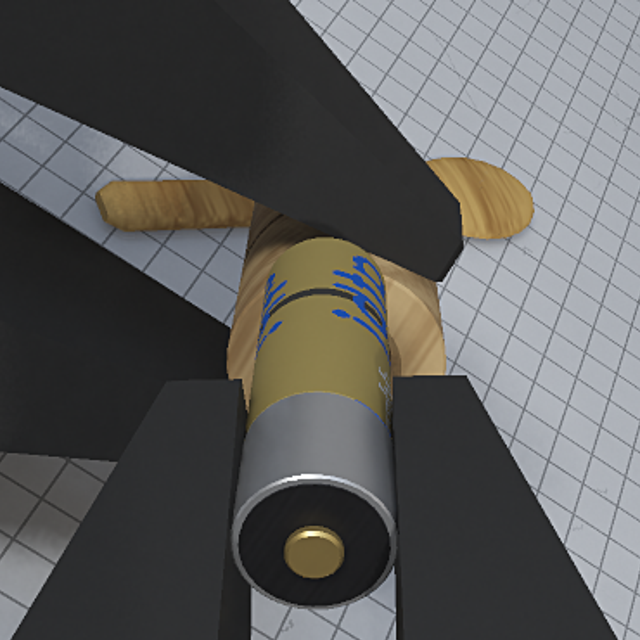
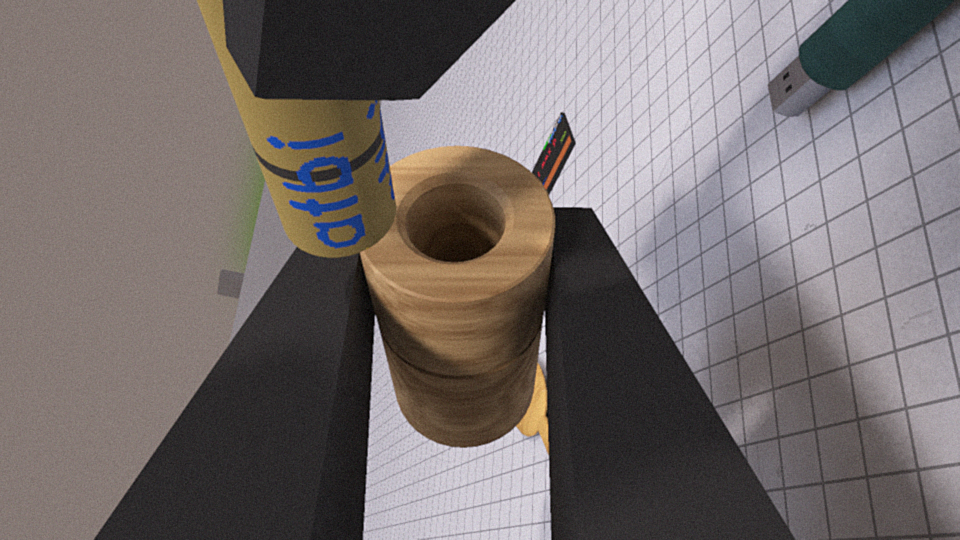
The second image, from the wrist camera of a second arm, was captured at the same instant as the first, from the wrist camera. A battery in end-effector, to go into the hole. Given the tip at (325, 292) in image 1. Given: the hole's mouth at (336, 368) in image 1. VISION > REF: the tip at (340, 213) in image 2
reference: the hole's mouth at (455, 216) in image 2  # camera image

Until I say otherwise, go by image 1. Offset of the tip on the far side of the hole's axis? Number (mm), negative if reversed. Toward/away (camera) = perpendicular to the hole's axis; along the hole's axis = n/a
-16.4
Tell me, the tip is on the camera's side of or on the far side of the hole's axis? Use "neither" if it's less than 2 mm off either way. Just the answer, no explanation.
Camera's side
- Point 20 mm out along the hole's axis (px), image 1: (334, 448)
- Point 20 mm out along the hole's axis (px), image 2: (449, 115)
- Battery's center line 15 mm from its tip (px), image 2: (317, 126)
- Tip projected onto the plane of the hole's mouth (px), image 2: (354, 265)
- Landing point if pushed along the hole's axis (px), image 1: (327, 253)
